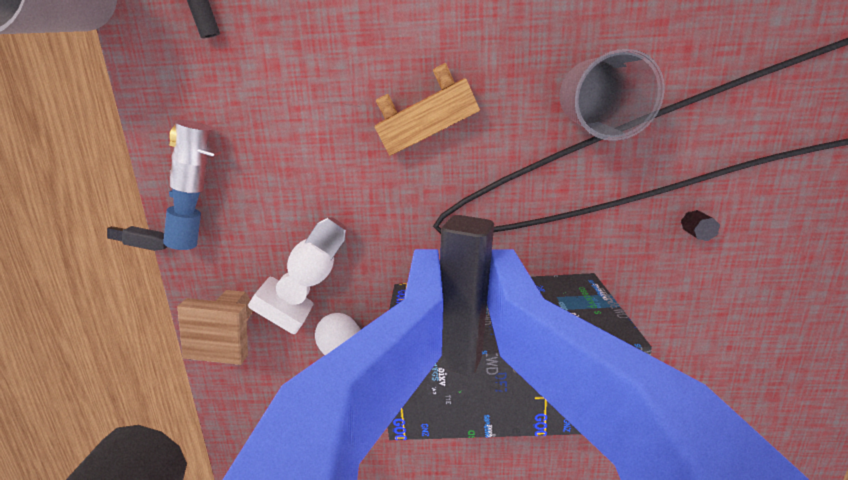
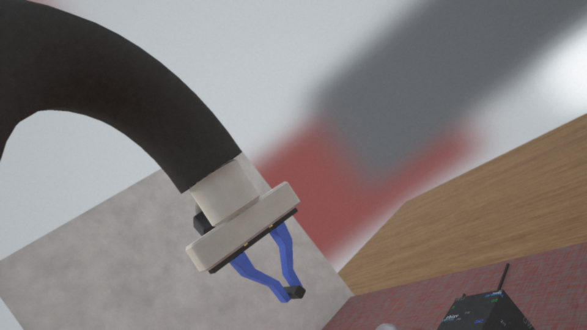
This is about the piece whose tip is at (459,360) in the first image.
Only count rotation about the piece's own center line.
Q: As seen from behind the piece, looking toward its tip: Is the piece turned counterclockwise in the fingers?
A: No

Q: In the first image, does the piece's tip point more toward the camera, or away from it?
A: Away

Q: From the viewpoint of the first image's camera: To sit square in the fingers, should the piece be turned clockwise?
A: No

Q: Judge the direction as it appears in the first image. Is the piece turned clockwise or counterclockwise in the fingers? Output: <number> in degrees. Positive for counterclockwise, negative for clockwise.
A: -22
